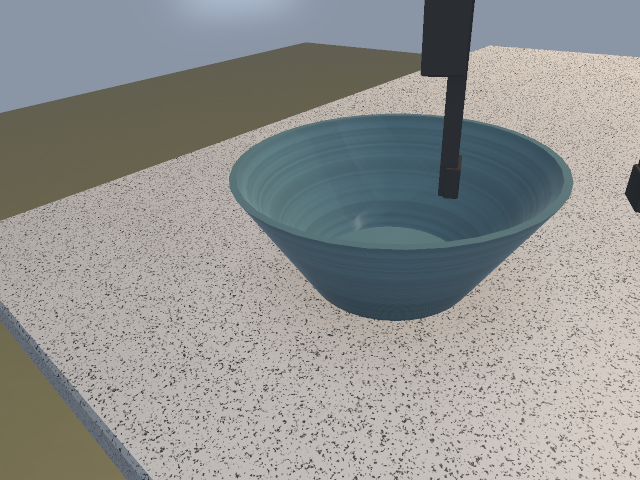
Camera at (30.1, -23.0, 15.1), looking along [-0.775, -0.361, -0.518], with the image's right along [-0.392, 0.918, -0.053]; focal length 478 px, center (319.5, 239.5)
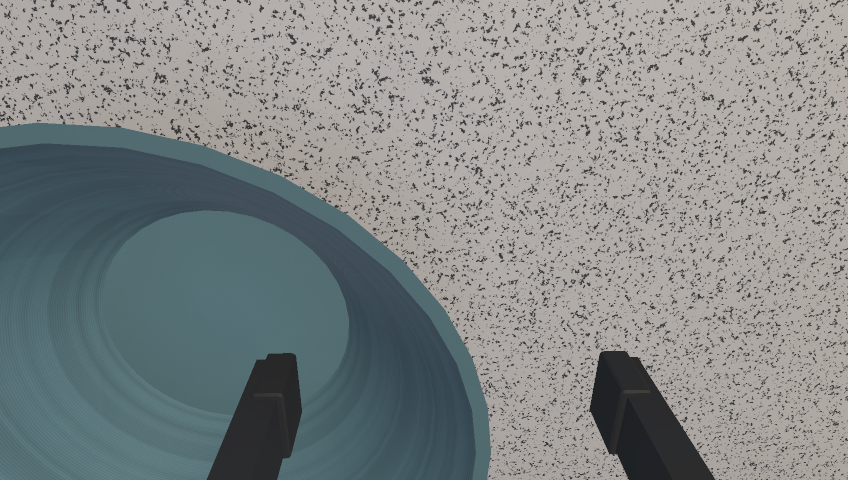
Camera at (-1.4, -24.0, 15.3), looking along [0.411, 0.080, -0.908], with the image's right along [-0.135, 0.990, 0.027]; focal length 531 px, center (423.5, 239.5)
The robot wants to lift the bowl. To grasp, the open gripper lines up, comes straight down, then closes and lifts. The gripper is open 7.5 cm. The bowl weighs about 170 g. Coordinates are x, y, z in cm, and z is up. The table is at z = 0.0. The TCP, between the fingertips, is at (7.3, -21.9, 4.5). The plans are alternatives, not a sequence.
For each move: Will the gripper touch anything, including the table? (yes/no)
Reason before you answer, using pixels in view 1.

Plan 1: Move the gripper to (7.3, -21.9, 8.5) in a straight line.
Path of the gripper's tip: (540, 196) to (556, 115)
Height above the table: 4.5 cm to 8.5 cm
Nothing is in the way.
Answer: no

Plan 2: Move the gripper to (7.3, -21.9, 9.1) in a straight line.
Path of the gripper's tip: (540, 196) to (560, 99)
Height above the table: 4.5 cm to 9.1 cm
Nothing is in the way.
Answer: no
